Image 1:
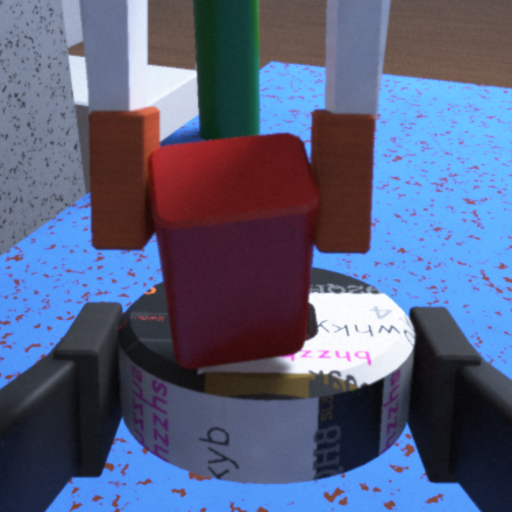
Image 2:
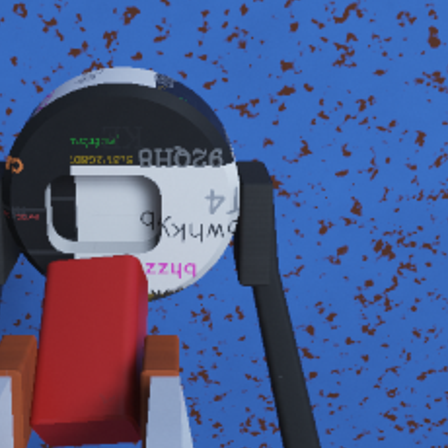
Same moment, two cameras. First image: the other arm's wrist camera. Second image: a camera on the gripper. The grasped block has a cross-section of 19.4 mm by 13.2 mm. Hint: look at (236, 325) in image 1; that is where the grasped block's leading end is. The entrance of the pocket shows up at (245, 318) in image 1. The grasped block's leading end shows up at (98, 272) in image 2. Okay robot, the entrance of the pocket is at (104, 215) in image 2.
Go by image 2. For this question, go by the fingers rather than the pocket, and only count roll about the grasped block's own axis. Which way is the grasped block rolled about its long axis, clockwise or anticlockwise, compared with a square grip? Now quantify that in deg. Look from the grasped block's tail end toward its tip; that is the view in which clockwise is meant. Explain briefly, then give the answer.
Across its tip, its midline runs from (56, 276) to (141, 268)
Square in the fingers, that would run from (54, 272) to (142, 272)
So it's rolled about 10° anticlockwise
Answer: Anticlockwise, 10°
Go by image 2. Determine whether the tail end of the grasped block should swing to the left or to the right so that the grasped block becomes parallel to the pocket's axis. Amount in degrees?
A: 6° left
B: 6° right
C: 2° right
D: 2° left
A
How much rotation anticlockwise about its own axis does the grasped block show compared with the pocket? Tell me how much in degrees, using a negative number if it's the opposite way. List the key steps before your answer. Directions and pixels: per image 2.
Across its tip, its midline runs from (56, 276) to (141, 268)
Matched to the pocket, that would run from (54, 272) to (142, 272)
So it's rolled about 10° anticlockwise
Answer: 10
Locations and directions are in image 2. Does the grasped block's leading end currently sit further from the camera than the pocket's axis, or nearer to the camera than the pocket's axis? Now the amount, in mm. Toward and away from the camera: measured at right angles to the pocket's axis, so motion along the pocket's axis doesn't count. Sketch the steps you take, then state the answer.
Image 2: tip at (98, 272), pocket at (104, 215)
Image 1: tip at (236, 325), pocket at (245, 318)
Let g be the gap along the axis, d the offset away from image 2's camera, and s the offset to the right in image 2
s ≈ 1.3 mm
In image 2 it looks 11.8 mm out along the axis: 0.39 g + 0.92 d - 0.01 s = 11.8
In image 1 it looks -1.1 mm out along the axis: 0.9 g - 0.42 d - 0.1 s = -1.1
Solving: g = 4.1 mm, d = 11.1 mm
Answer: Further, 11.1 mm
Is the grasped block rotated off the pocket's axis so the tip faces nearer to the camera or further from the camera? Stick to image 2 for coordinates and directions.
Nearer
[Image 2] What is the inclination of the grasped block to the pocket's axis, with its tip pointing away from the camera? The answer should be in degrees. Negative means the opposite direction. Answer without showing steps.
-32
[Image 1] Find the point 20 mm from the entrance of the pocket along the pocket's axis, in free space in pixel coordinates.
(246, 202)
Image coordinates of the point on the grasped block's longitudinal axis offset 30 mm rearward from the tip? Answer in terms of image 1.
(231, 195)
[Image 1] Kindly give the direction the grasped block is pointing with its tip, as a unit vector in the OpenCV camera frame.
[0.00, 0.63, 0.77]
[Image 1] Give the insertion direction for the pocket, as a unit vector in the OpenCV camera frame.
[-0.01, 0.95, 0.31]
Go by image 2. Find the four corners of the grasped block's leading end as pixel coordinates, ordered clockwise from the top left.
(47, 261), (135, 253), (147, 283), (64, 290)
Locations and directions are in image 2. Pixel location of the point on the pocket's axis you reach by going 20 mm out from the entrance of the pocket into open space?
(95, 257)
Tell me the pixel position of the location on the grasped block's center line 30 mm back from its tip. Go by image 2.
(88, 413)
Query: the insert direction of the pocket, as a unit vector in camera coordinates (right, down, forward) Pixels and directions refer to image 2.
[0.00, -0.34, 0.94]
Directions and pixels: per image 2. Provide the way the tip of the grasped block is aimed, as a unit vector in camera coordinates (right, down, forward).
[0.01, -0.80, 0.61]
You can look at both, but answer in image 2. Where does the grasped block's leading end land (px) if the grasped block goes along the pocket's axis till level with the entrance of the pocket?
(100, 263)
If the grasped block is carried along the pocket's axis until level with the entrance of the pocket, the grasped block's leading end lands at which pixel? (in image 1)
(236, 349)
